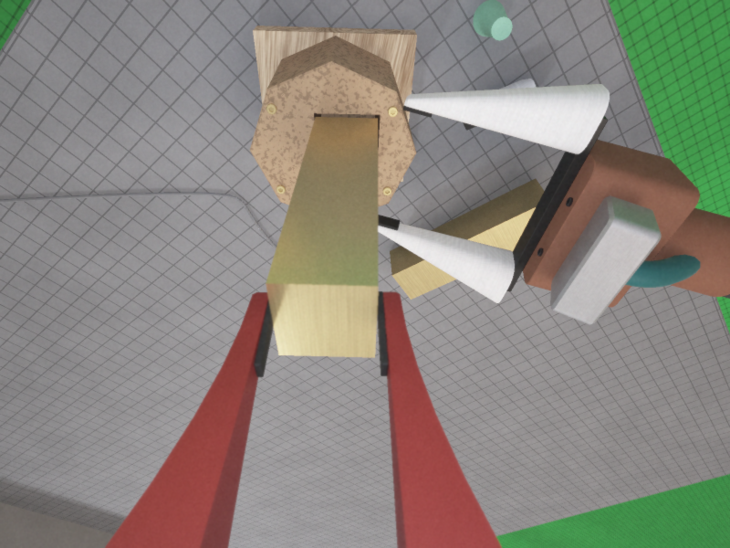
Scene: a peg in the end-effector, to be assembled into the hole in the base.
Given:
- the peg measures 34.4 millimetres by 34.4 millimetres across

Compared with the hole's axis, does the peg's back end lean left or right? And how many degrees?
2° left
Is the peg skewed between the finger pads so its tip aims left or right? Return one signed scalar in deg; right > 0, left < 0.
2
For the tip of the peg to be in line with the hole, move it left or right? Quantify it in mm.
0.0 mm
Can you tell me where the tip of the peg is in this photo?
(347, 147)
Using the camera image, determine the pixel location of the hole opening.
(347, 145)
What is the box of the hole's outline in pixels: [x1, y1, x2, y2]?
[313, 113, 380, 174]
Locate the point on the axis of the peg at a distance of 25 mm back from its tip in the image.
(344, 167)
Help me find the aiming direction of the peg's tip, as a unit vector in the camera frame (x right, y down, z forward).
[0.02, -0.65, 0.76]
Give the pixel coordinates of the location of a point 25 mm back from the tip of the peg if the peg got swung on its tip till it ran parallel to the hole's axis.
(346, 167)
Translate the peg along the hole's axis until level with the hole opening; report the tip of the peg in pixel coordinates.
(347, 145)
